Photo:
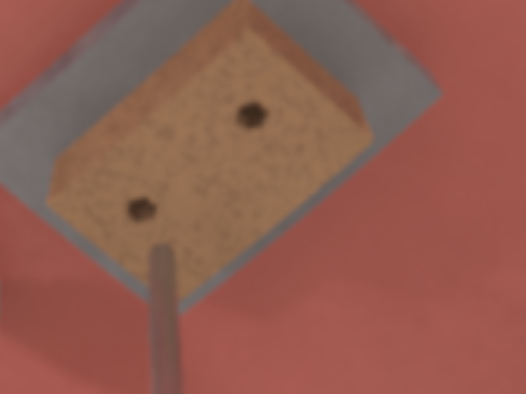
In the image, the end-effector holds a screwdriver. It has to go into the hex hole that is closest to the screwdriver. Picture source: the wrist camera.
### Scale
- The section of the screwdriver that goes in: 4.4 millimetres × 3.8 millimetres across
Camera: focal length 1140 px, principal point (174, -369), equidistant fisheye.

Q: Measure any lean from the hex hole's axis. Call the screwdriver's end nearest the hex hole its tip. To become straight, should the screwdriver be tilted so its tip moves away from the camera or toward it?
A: It should be tilted so its tip moves away from the camera.
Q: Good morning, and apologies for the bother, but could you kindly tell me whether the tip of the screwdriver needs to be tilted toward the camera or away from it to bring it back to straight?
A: Away
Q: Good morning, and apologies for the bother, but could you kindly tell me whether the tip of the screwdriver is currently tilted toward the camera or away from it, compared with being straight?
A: Toward
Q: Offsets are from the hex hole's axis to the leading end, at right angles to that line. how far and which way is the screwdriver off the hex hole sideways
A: 3.2 mm right
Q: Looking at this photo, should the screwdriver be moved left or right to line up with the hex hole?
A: It should be moved left.
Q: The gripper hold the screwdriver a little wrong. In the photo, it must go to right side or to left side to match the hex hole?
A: Left side
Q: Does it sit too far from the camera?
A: Yes.
